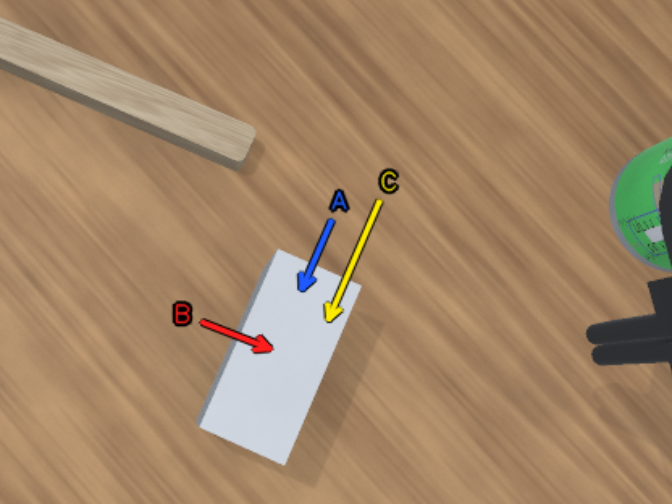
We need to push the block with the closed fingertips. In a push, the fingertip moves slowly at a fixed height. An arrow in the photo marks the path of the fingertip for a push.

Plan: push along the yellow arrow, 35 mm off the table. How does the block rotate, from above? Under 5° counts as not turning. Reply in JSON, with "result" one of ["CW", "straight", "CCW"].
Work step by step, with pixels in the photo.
The push goes from (379, 201) to (328, 319).
In the photo, it goes mostly down.
The center of mass is at (273, 358).
The push's line passes right of the center of mass.
Pushing down, right of the center of mass, turns it clockwise.
Answer: {"result": "CW"}
